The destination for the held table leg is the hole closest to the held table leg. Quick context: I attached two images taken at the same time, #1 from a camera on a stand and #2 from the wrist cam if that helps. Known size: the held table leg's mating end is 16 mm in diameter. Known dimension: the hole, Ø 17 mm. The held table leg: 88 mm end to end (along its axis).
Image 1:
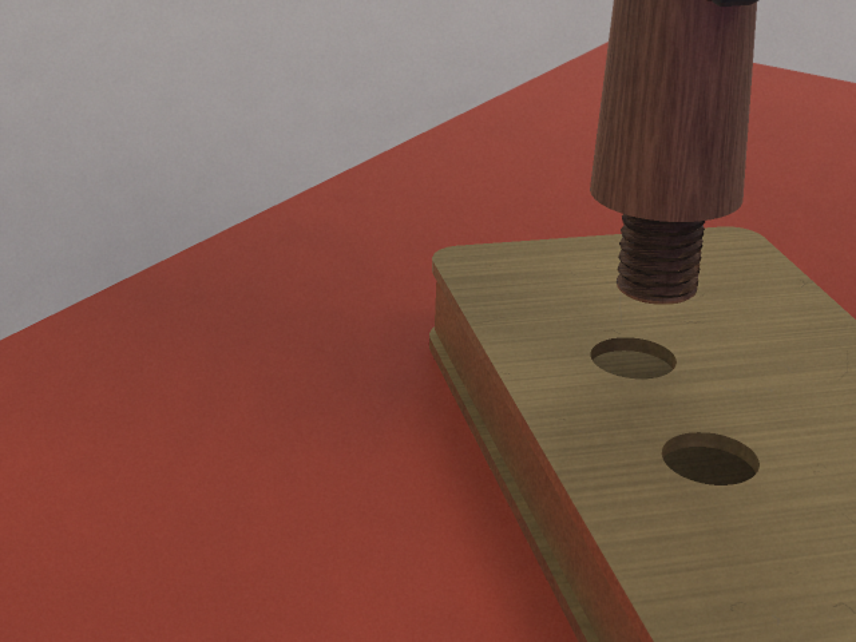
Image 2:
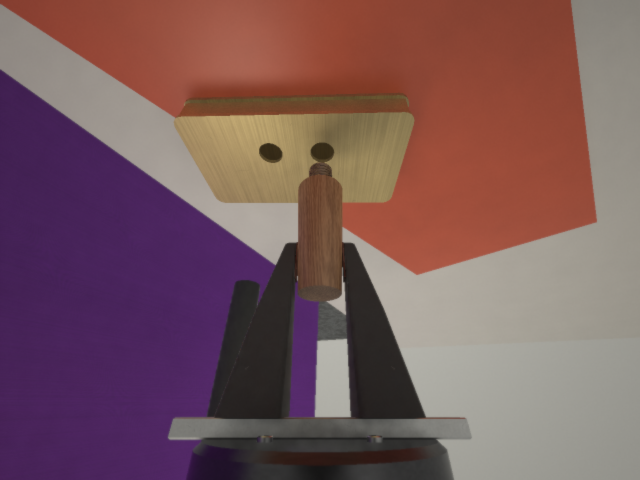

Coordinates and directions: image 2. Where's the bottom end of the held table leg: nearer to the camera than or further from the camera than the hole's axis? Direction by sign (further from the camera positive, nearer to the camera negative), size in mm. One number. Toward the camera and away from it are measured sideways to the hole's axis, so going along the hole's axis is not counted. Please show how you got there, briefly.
Image 2: leading end at (320, 170), hole at (322, 152)
Image 1: leading end at (656, 288), hole at (633, 357)
Let g be the gap along the axis, d the offset away from image 2's camera, and s the offset to the right in image 2
s ≈ -0.8 mm
In image 2 it looks 11.7 mm out along the axis: 0.61 g + 0.79 d = 11.7
In image 1 it looks 13.8 mm out along the axis: 0.88 g + 0.17 d + 0.44 s = 13.8
Solving: g = 15.5 mm, d = 2.8 mm
So: 2.8
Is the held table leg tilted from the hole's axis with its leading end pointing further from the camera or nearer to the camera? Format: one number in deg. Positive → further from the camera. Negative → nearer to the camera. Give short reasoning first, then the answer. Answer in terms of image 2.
Leading end at (320, 170)
50 mm back along its center line: (320, 230)
If it were straight, that would be at (318, 231)
The difference has a component of 0.6 px nearer to the camera
At about 1.0 px/mm, that's 0.6 / 1.0 = 0.6 mm
Its back end leans asin(0.6 / 50) = 1° that way, so its leading end points further from the camera
So: 1
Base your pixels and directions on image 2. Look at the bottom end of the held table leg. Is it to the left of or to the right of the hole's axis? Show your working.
Leading end at (320, 170), hole at (322, 152)
Gap along the axis ≈ 15.5 mm
Pushed straight in, it lands at (321, 156)
Its miss has a component of 1.1 px to the left
Scale that way ≈ 1.41 px/mm
Offset = 1.1 / 1.41 = 0.8 mm
So: left
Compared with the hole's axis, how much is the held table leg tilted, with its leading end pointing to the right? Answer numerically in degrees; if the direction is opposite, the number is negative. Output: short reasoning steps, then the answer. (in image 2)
Leading end at (320, 170)
50 mm back along its center line: (320, 230)
If it were straight, that would be at (318, 231)
The difference has a component of 2.1 px to the right
At about 1.75 px/mm, that's 2.1 / 1.75 = 1.2 mm
Its back end leans asin(1.2 / 50) = 1° that way, so its leading end points to the left
So: -1
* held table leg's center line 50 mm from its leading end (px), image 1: (681, 31)
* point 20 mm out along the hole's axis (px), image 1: (644, 266)
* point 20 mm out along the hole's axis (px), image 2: (321, 172)
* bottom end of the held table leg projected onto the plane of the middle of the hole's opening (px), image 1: (647, 358)
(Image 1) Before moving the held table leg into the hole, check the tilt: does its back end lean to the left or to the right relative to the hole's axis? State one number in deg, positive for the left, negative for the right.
1
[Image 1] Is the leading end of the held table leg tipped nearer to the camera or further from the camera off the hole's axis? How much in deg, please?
nearer, 1 degree
